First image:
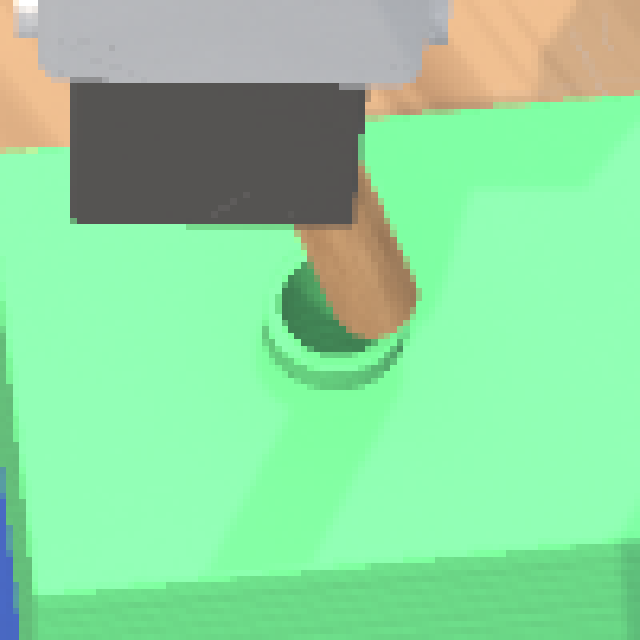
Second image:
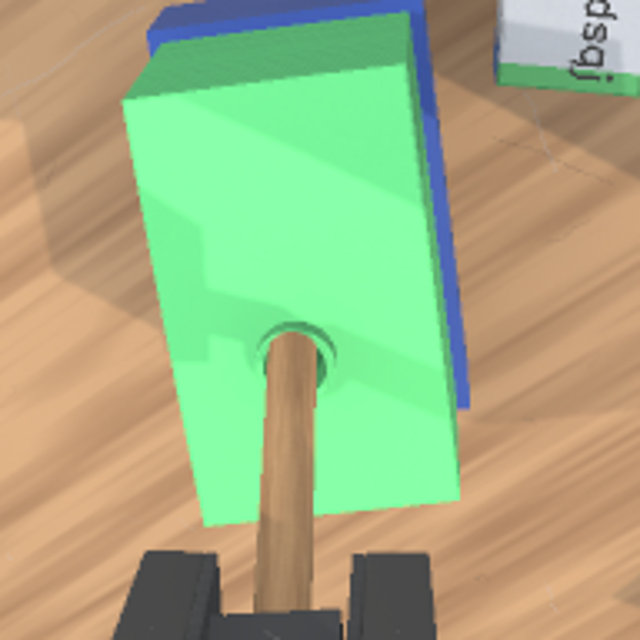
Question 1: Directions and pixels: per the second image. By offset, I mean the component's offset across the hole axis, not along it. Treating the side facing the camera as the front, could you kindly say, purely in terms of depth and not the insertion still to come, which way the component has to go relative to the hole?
Toward the back

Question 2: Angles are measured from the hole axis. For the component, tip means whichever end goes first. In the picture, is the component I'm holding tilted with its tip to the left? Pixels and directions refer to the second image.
Yes

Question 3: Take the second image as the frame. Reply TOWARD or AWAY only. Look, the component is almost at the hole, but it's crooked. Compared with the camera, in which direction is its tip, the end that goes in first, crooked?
TOWARD
